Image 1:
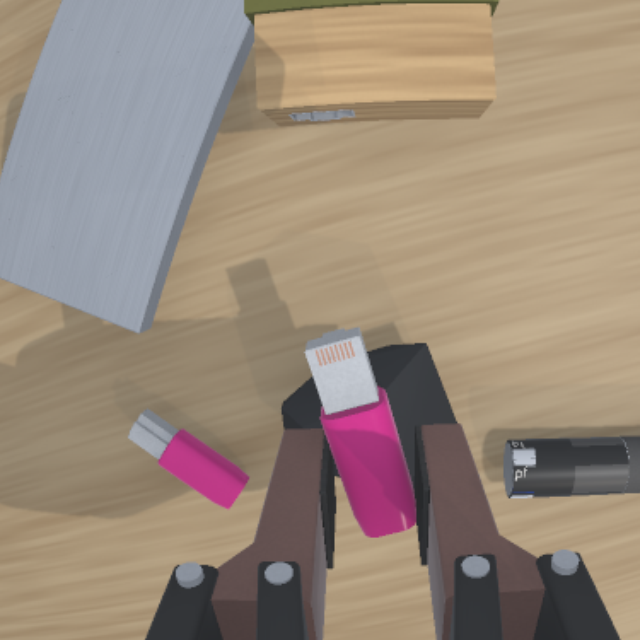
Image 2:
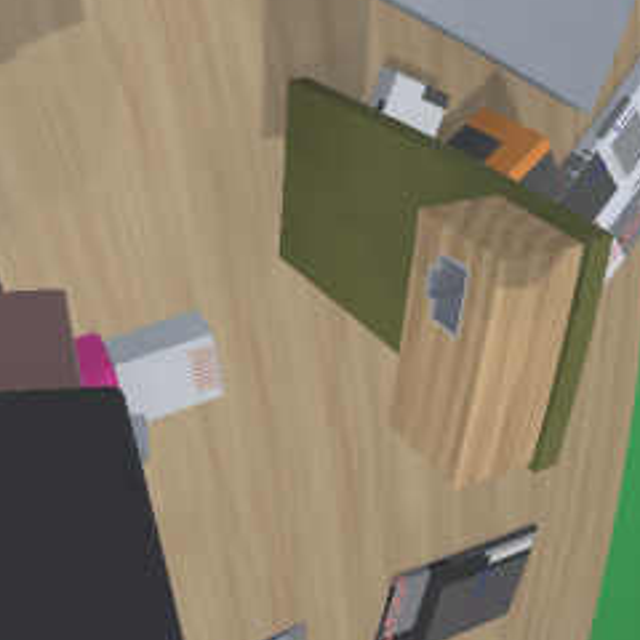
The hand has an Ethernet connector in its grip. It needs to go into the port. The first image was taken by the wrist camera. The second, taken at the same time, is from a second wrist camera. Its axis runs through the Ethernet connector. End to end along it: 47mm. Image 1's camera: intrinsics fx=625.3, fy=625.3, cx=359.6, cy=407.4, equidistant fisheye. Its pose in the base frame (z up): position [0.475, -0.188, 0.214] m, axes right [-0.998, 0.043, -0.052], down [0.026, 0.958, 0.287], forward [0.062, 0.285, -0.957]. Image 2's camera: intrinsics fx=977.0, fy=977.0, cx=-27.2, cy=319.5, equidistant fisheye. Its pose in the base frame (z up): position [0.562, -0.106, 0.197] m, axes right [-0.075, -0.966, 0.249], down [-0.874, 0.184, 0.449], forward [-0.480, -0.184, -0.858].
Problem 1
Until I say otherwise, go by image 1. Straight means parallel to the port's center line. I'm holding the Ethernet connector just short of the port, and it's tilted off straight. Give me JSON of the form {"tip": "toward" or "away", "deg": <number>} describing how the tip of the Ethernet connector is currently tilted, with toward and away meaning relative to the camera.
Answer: {"tip": "toward", "deg": 7}

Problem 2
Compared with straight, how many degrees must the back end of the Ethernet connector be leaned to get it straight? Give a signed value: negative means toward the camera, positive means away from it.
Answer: -7°
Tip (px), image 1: (332, 338)
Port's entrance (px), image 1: (322, 115)
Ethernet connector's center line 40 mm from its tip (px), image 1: (382, 497)
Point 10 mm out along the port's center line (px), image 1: (324, 162)
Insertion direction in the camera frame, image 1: [-0.04, -0.96, -0.28]
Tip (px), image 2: (211, 352)
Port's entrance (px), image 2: (449, 294)
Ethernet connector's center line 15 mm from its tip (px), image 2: (115, 384)
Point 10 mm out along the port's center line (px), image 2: (403, 305)
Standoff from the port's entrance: 46.2 mm
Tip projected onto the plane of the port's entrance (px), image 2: (453, 297)
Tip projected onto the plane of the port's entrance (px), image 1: (321, 114)

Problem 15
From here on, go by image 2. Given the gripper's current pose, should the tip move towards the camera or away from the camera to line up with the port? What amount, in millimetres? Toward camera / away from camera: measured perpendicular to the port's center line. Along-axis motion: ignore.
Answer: Away, 1.1 mm

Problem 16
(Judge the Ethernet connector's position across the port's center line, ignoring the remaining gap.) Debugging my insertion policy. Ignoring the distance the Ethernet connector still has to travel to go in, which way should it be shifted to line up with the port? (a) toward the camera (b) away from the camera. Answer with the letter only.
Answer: b
